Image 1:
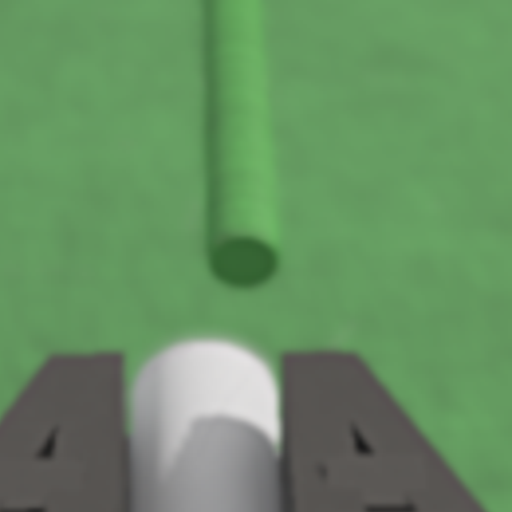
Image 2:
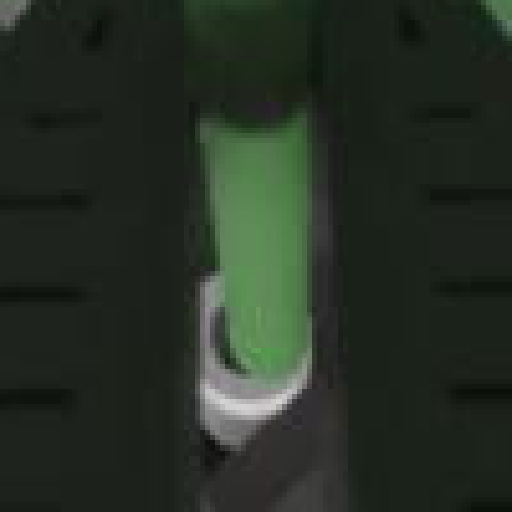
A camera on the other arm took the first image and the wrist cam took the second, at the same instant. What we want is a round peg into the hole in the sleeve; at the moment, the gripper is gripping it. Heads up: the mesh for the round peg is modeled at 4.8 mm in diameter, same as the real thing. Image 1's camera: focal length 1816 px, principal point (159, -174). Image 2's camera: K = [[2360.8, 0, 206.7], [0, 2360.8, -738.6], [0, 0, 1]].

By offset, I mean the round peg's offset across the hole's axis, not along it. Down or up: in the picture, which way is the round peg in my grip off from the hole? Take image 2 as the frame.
down

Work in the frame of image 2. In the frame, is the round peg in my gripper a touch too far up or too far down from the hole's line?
down

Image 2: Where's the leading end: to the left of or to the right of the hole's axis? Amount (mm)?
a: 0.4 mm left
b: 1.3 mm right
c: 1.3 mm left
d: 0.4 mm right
b

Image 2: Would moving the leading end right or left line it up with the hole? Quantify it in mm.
1.3 mm left

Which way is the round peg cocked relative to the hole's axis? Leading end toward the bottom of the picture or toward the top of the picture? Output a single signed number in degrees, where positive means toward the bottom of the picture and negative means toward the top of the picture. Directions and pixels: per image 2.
0

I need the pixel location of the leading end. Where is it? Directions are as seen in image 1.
(244, 262)

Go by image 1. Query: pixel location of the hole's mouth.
(203, 398)

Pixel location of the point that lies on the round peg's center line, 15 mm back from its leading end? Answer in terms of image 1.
(236, 124)

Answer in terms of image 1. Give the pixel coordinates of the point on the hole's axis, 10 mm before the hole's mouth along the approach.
(202, 285)

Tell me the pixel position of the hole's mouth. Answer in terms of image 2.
(249, 332)

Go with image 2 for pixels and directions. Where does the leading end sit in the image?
(269, 337)

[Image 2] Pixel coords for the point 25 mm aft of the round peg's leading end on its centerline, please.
(263, 242)

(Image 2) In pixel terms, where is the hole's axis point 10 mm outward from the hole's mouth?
(248, 299)

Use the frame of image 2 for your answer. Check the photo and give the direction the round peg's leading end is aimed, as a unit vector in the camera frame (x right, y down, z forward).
[0.03, 0.57, 0.82]

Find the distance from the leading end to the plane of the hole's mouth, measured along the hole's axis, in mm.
11.5

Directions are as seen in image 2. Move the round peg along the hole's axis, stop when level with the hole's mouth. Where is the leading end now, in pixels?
(269, 373)

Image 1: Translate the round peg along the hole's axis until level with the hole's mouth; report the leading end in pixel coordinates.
(250, 390)

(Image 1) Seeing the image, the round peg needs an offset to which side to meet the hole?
The left

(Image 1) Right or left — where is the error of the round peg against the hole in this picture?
Right
